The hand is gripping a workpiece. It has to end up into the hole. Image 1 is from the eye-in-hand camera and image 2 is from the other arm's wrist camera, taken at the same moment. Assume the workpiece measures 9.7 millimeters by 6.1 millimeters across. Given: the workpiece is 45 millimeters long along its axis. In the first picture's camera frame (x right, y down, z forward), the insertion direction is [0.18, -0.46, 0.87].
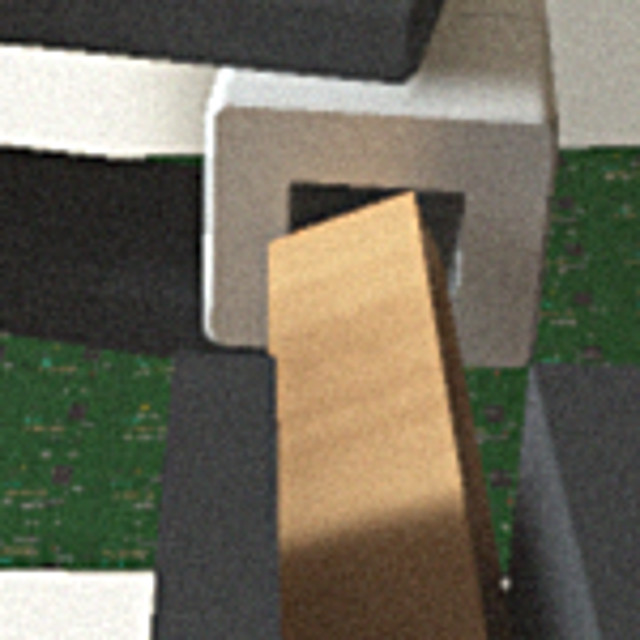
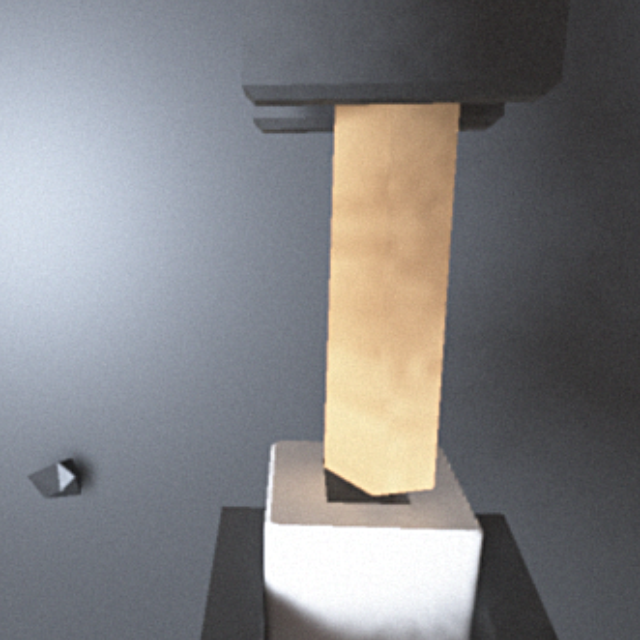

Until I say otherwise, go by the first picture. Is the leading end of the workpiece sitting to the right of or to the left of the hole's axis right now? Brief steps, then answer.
Leading end at (356, 257), hole at (373, 238)
Gap along the axis ≈ 0.7 mm
Pushed straight in, it lands at (357, 251)
Its miss has a component of 14.4 px to the left
Scale that way ≈ 15.7 px/mm
Offset = 14.4 / 15.7 = 0.9 mm
So: Left
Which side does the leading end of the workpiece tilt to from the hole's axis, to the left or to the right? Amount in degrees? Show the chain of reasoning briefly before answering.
Leading end at (356, 257)
30 mm back along its center line: (384, 545)
If it were straight, that would be at (321, 541)
The difference has a component of 63.1 px to the right
At about 20.58 px/mm, that's 63.1 / 20.58 = 3.1 mm
Its rear end leans asin(3.1 / 30) = 6° that way, so its leading end points to the left
So: 6° left
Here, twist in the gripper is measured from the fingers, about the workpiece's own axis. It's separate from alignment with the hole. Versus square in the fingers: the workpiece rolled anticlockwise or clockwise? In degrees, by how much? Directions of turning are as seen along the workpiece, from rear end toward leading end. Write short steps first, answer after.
Across its leading end, its midline runs from (286, 281) to (429, 231)
Square in the fingers, that would run from (280, 255) to (433, 258)
So it's rolled about 24° anticlockwise
So: 24° anticlockwise
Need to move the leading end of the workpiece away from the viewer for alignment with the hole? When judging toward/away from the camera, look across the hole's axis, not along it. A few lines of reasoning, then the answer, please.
The first picture: leading end at (356, 257), hole at (373, 238)
The second picture: leading end at (376, 476), hole at (363, 479)
Let g be the gap along the axis, d the offset away from the first picture's camera, and s the offset to the right in the first picture
s ≈ -0.9 mm
In the first picture it looks 1.3 mm out along the axis: 0.46 g + 0.89 d + 0.01 s = 1.3
In the second picture it looks 0.3 mm out along the axis: 0.92 g + 0.02 d + 0.38 s = 0.3
Solving: g = 0.7 mm, d = 1.1 mm
So: No
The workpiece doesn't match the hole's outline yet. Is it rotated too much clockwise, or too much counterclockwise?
It's rotated too much counterclockwise.
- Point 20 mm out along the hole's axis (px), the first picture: (355, 407)
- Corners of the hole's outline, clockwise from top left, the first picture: (289, 180), (466, 192), (456, 295), (285, 282)
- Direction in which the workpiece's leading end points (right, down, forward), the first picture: [0.07, -0.46, 0.88]
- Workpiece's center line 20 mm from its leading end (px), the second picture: (387, 257)
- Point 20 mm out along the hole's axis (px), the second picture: (376, 266)
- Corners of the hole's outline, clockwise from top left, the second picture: (322, 458), (396, 459), (411, 504), (326, 502)
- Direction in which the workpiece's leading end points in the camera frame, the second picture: [0.00, 0.97, 0.25]
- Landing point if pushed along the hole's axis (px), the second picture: (375, 484)
